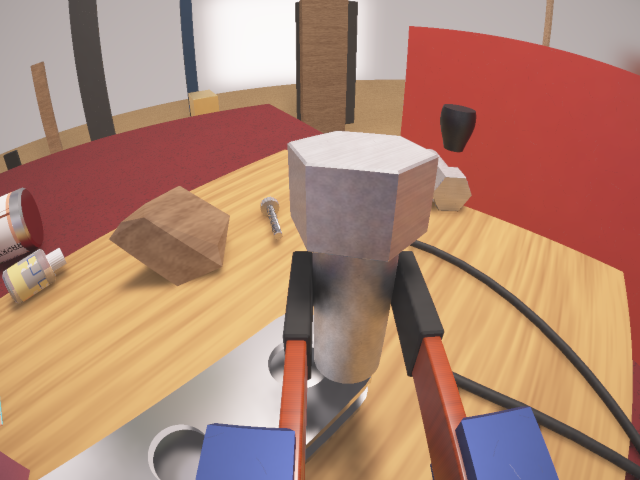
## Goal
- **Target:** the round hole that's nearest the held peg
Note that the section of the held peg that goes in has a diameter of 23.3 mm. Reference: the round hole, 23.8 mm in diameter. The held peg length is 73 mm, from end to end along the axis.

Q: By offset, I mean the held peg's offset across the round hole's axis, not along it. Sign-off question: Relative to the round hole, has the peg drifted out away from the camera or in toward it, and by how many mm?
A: In toward the camera, 4 mm
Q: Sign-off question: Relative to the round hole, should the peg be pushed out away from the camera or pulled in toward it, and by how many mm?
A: Out away from the camera, 4 mm
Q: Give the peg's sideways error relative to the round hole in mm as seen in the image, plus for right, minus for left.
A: +18 mm
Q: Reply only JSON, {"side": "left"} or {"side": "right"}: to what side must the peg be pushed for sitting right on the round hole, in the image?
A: {"side": "left"}
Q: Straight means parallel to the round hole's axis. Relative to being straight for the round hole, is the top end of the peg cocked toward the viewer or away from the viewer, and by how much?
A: Away from the viewer, 4°
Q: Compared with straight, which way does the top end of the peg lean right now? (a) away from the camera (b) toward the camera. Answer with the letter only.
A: a
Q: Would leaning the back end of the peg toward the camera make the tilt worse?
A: No
